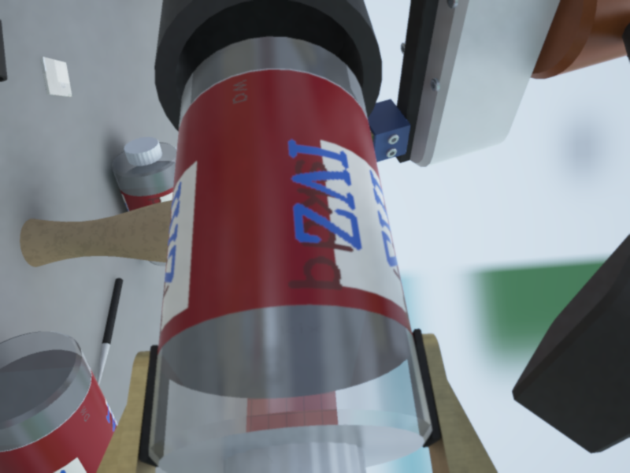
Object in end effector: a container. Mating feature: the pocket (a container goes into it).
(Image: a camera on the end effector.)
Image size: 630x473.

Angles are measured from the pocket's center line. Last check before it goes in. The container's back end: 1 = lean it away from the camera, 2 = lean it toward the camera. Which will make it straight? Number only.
2
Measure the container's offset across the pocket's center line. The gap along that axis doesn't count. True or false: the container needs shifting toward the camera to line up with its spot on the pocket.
True
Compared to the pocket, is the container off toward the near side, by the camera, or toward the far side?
Toward the far side, 1 mm.
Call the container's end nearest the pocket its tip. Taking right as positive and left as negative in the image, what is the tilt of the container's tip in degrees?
1.7°
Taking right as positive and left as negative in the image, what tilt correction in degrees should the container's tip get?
-1.7°
